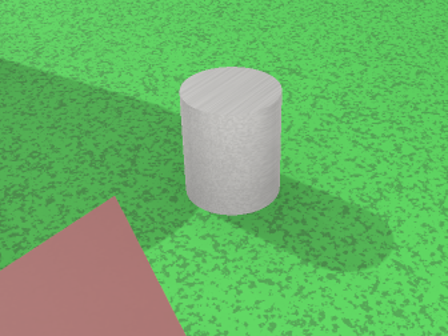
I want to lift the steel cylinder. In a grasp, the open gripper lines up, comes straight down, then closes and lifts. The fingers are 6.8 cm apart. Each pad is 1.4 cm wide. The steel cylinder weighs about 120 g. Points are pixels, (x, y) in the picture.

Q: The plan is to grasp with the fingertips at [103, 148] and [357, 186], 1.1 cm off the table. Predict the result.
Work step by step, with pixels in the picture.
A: Way in: clear.
The fingers overlap it by 1.9 cm from their tips.
Width at the pads: 2.5 cm
Once gripped, the pads press on it head-on.
Weight: about 120 g
Center of mass: [231, 139], 0.7 cm horizontally from the middle of where it's gripped
The pads can hold that.
Answer: It's held firmly, and lifts cleanly.
